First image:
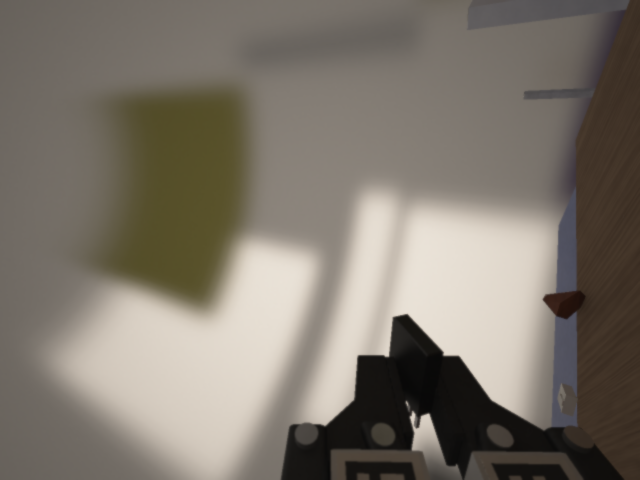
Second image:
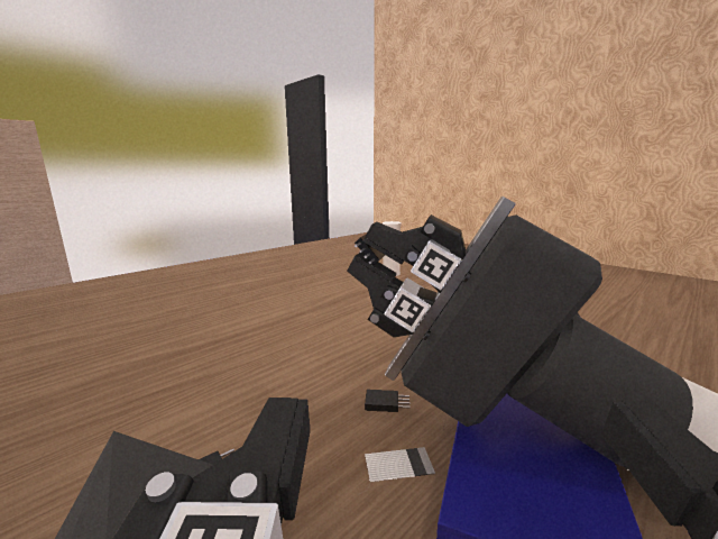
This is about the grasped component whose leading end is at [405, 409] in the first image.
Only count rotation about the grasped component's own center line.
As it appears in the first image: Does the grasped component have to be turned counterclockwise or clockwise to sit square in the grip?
clockwise
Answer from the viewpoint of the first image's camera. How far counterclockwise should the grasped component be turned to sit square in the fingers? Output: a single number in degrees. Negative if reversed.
-19
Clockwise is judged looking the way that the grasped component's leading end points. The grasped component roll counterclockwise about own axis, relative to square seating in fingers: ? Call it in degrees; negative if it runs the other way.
19
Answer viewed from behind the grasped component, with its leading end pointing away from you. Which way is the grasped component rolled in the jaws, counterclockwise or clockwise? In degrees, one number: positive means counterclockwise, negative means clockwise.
19
